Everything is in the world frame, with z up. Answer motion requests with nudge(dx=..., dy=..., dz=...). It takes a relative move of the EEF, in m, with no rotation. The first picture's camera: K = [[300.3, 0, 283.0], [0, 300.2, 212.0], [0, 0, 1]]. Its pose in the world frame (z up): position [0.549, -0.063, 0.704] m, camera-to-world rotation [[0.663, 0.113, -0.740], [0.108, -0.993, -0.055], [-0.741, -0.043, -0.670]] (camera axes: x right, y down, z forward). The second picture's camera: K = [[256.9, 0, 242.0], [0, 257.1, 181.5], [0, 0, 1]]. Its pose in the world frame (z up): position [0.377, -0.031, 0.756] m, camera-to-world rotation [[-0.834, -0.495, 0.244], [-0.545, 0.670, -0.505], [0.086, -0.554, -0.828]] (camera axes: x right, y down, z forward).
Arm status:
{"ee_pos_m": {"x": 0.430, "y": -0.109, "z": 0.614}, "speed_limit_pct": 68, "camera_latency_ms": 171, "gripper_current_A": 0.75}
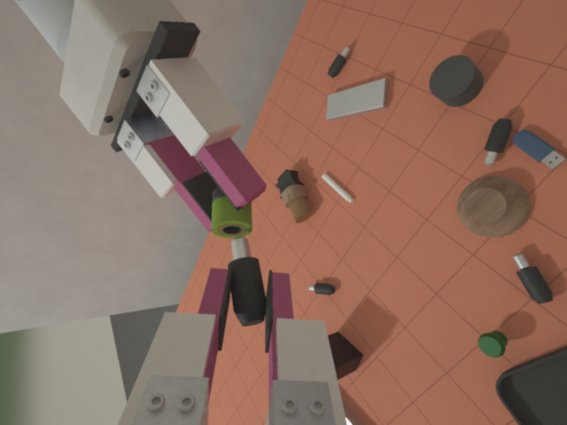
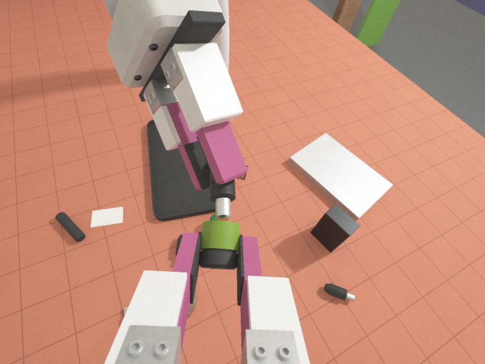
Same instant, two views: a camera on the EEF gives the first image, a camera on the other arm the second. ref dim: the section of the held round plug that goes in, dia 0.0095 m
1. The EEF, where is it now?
{"x": 0.430, "y": -0.109, "z": 0.614}
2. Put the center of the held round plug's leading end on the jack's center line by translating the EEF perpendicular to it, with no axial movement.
nudge(dx=0.000, dy=0.001, dz=0.005)
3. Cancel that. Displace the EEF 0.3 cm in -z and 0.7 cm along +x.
nudge(dx=0.007, dy=0.000, dz=-0.003)
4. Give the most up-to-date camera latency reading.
171 ms
